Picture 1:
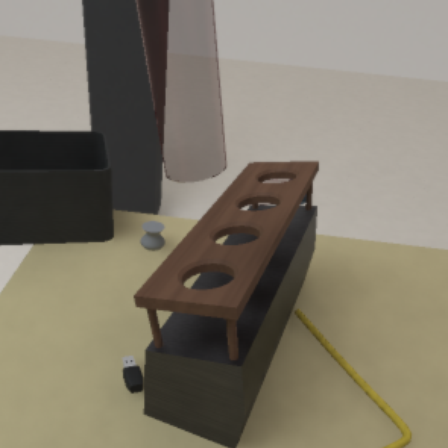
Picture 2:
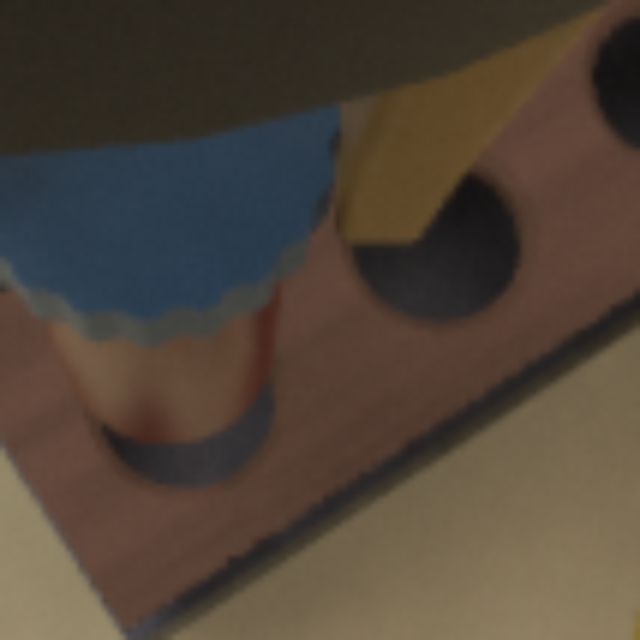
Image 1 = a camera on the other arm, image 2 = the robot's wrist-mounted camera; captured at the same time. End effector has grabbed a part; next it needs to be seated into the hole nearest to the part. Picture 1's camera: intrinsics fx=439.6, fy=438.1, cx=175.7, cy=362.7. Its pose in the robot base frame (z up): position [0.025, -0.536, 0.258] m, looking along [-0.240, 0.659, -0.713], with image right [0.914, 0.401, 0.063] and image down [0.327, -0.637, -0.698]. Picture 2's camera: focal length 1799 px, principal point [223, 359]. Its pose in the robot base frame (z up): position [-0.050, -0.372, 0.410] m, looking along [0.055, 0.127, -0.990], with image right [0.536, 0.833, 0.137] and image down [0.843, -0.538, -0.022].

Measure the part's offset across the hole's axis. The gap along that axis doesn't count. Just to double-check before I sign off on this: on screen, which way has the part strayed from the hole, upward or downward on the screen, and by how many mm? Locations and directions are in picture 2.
Downward, 3 mm

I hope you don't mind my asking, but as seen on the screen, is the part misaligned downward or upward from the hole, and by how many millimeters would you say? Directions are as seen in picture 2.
Downward, 3 mm

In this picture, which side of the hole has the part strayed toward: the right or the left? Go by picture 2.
It has strayed toward the left.

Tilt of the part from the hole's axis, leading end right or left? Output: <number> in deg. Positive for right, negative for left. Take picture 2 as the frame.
1

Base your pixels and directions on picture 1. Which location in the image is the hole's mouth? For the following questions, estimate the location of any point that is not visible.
[207, 273]

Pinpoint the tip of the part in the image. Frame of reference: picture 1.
[196, 172]

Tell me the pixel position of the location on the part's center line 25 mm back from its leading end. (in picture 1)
[188, 110]

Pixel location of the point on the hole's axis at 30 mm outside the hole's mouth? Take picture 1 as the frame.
[201, 219]

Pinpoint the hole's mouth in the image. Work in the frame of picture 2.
[185, 396]

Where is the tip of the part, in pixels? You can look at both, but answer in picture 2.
[168, 340]

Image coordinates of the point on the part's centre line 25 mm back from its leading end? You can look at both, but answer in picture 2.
[161, 291]

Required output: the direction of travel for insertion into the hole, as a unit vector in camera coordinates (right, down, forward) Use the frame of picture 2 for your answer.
[-0.01, 0.21, 0.98]

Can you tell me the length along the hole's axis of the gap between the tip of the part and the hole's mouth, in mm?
54

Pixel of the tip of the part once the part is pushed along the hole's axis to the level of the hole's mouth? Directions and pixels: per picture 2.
[174, 415]

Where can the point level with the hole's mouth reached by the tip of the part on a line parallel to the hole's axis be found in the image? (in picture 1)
[208, 276]
